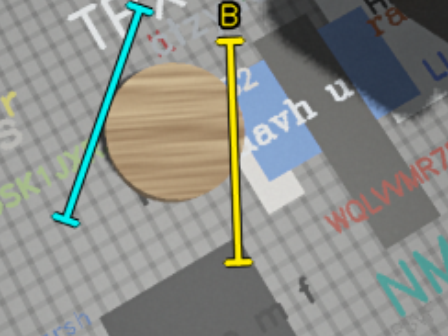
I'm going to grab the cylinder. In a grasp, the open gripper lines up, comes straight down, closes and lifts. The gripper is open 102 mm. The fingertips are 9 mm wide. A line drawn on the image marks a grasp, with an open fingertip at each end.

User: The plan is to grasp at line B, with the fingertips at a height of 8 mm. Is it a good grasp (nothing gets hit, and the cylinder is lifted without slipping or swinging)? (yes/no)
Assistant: no
